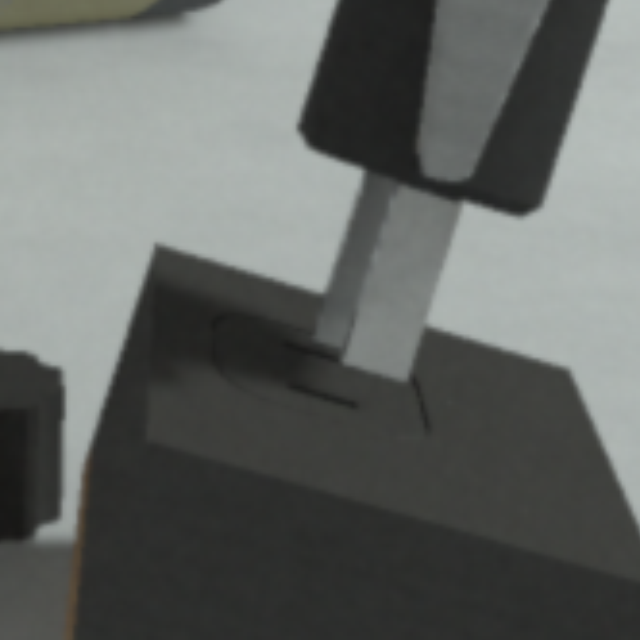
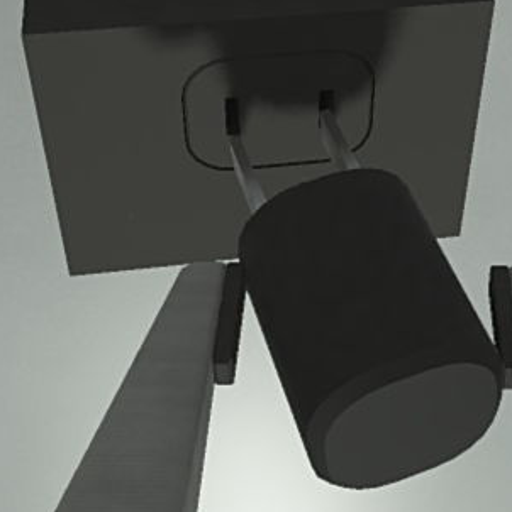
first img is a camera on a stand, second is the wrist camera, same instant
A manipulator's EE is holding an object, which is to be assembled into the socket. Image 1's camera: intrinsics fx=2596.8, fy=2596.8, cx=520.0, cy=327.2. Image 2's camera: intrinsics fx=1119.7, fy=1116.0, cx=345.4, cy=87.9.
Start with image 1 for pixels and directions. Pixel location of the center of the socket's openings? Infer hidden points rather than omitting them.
x=319, y=374
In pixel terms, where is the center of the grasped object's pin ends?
x=355, y=363
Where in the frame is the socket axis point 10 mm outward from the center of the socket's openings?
x=353, y=276
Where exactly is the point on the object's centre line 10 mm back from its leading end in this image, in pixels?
x=388, y=261
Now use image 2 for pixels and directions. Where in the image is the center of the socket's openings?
x=279, y=112
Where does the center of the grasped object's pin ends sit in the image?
x=281, y=138
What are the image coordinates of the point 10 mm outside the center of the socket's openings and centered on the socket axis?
x=288, y=164
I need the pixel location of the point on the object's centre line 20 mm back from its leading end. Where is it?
x=329, y=244
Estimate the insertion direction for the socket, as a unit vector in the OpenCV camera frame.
[-0.16, -0.65, 0.74]
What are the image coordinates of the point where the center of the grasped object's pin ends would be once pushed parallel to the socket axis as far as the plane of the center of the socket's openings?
x=279, y=127
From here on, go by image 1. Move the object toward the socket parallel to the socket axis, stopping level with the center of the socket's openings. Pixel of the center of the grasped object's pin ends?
x=348, y=383
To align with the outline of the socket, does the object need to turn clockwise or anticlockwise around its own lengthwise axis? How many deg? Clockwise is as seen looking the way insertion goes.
6° clockwise
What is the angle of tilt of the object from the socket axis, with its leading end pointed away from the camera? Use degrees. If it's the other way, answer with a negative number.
-10
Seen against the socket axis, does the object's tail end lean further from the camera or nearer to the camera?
Further
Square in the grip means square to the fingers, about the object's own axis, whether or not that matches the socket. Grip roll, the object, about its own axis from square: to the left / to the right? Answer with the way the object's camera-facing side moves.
Right
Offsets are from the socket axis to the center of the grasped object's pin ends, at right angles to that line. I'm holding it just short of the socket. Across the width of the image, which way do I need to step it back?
To the left.
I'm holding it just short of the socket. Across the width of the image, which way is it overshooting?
To the right.
